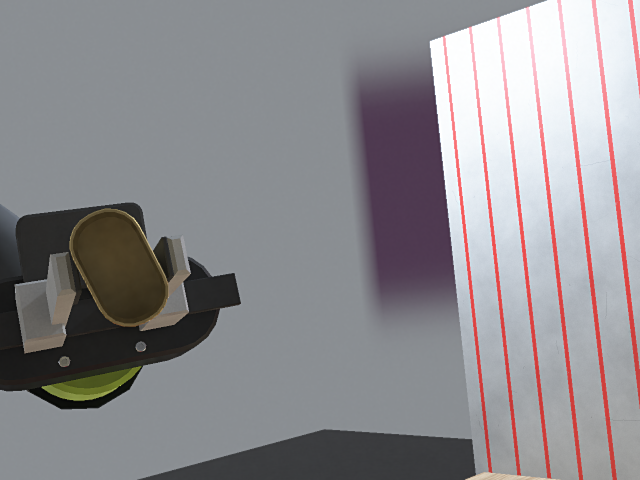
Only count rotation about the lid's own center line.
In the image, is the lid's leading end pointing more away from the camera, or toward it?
toward

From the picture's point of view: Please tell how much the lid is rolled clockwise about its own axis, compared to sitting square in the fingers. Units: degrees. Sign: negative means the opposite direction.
-18
